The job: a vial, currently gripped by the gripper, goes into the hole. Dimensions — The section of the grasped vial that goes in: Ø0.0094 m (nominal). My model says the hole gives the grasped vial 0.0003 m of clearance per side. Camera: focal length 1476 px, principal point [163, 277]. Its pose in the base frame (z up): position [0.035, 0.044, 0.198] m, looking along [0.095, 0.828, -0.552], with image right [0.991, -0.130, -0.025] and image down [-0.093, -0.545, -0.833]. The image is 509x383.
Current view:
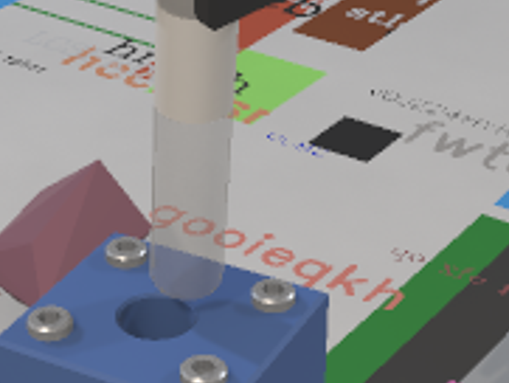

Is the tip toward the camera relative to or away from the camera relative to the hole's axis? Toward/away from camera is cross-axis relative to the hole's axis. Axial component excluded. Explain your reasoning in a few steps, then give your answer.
Tip at [186, 279], hole at [156, 315]
Gap along the axis ≈ 3.7 mm
Pushed straight in, it lands at [186, 302]
Its miss has a component of 12.1 px away from the camera
Scale that way ≈ 4.38 px/mm
Offset = 12.1 / 4.38 = 2.8 mm
=> away
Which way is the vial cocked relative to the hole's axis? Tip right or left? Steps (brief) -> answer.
Tip at [186, 279]
30 mm back along its center line: [194, 80]
If it were straight, that would be at [181, 67]
The difference has a component of 12.1 px right
At about 8.5 px/mm, that's 12.1 / 8.5 = 1.4 mm
Its tail end leans asin(1.4 / 30) = 3° that way, so its tip points left
=> left
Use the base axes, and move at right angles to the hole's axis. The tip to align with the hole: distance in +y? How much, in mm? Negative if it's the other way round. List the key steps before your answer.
Move right ≈ -3.9 mm, along [0.99, -0.12, 0.00]
Move away from the camera ≈ -2.8 mm, along [0.12, 0.99, 0.00]
y: -3.9 × -0.12 + -2.8 × 0.99 = -2.3 mm
=> -2.3
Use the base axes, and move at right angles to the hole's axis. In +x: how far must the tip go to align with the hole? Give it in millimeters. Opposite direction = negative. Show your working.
Move right ≈ -3.9 mm, along [0.99, -0.12, 0.00]
Move away from the camera ≈ -2.8 mm, along [0.12, 0.99, 0.00]
x: -3.9 × 0.99 + -2.8 × 0.12 = -4.2 mm
=> -4.2
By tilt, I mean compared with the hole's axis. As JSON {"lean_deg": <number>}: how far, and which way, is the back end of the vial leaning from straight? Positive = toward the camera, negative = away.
{"lean_deg": 6}
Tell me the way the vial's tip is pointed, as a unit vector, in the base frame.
[-0.03, 0.11, -0.99]
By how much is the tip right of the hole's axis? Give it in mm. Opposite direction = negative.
+3.9
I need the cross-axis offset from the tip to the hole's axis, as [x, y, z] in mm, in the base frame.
[-4.2, -2.3, 0.0]
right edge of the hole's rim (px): [195, 314]
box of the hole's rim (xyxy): [118, 294, 194, 337]
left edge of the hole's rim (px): [118, 316]
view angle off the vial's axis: 51°
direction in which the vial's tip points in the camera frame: [-0.02, 0.77, 0.64]
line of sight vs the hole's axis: 55°
